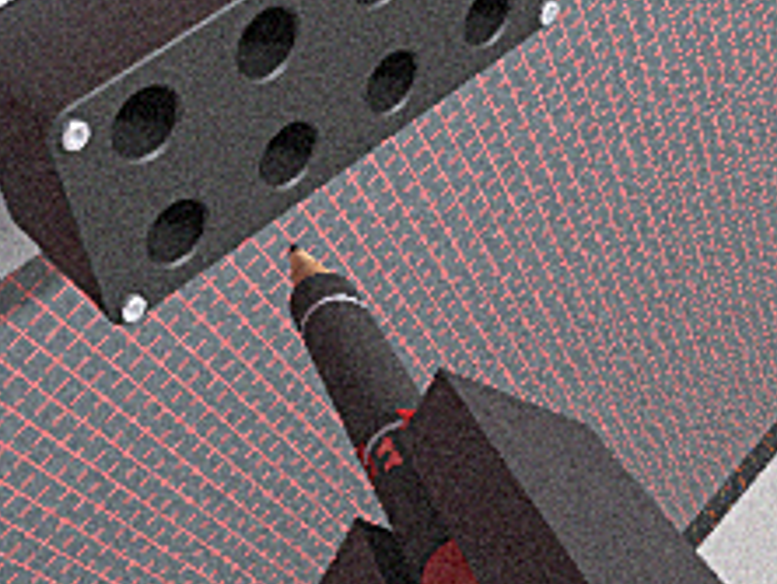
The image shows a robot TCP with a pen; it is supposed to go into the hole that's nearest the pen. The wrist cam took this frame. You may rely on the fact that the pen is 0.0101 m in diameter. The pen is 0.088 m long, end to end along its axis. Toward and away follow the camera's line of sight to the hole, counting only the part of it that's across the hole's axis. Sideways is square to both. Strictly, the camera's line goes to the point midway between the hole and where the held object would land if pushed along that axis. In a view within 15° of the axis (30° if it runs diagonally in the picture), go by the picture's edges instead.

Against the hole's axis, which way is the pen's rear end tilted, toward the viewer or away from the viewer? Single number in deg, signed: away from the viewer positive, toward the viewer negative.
-32

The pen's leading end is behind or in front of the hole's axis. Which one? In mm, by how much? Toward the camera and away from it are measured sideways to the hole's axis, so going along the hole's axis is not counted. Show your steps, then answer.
Leading end at (291, 244), hole at (147, 124)
Gap along the axis ≈ 41.1 mm
Pushed straight in, it lands at (145, 133)
Its miss has a component of 3.6 px away from the viewer
Scale that way ≈ 3.53 px/mm
Offset = 3.6 / 3.53 = 1.0 mm
Final answer: behind, 1.0 mm

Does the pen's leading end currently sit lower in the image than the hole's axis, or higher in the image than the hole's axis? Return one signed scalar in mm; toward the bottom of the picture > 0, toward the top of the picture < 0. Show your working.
Leading end at (291, 244), hole at (147, 124)
Gap along the axis ≈ 41.1 mm
Pushed straight in, it lands at (145, 133)
Its miss has a component of 8.2 px toward the bottom of the picture
Scale that way ≈ 5.15 px/mm
Offset = 8.2 / 5.15 = 1.6 mm
Final answer: 1.6
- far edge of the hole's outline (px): (168, 141)
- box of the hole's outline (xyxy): [113, 87, 179, 161]
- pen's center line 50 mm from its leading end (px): (381, 408)
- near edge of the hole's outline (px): (124, 107)
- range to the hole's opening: 21.6 cm
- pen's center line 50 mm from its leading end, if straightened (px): (555, 445)
